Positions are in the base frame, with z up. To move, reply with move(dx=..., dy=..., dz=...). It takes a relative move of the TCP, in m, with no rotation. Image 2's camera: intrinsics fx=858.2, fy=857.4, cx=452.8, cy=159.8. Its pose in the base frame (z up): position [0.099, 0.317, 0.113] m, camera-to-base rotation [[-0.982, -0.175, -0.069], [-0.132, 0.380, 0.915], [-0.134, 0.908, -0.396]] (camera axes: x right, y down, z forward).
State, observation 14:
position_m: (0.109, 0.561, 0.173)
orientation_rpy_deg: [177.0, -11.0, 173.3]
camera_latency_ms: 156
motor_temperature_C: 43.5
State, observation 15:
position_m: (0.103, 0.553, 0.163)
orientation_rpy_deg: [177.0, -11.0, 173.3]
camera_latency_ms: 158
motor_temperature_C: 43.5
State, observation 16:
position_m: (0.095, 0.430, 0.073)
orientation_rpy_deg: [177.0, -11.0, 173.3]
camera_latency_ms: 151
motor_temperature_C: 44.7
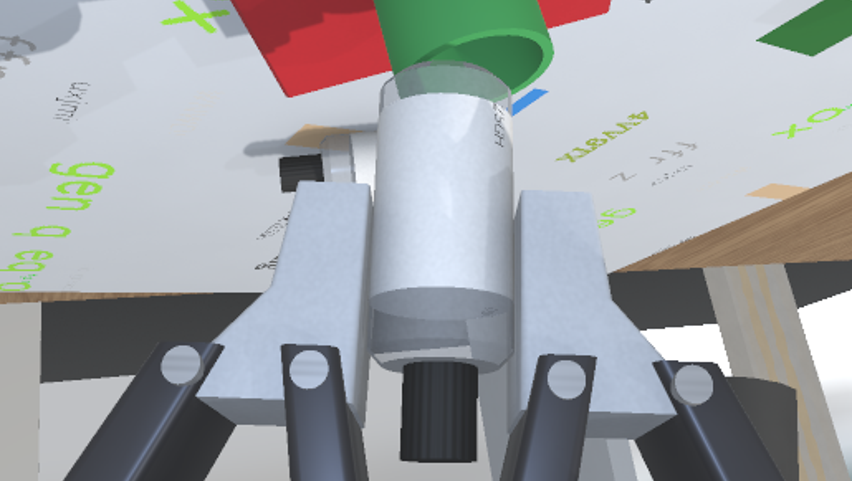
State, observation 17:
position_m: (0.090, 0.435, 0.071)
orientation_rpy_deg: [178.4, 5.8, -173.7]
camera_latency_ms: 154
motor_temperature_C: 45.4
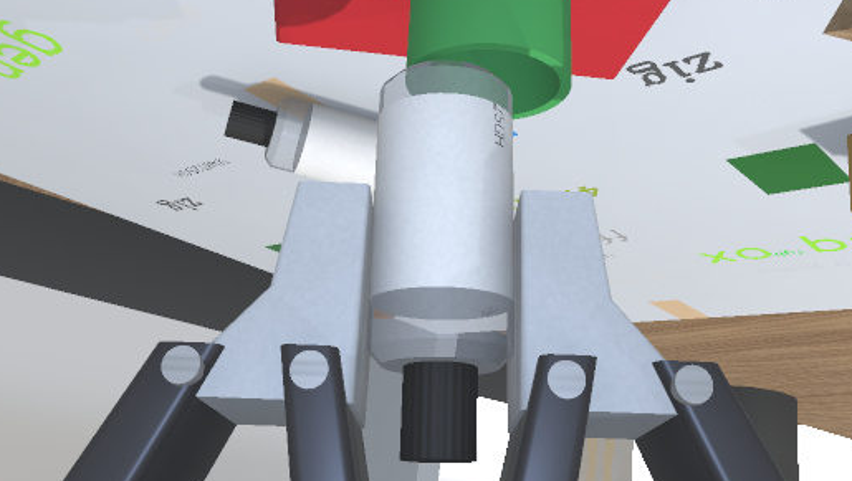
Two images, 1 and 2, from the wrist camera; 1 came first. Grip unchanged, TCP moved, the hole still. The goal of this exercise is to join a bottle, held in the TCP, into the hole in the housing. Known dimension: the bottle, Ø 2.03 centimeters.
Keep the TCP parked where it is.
move(dx=0.000, dy=0.000, dz=0.000)
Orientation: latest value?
[178.4, 5.8, -173.7]
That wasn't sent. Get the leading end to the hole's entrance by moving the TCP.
move(dx=-0.006, dy=-0.001, dz=-0.001)
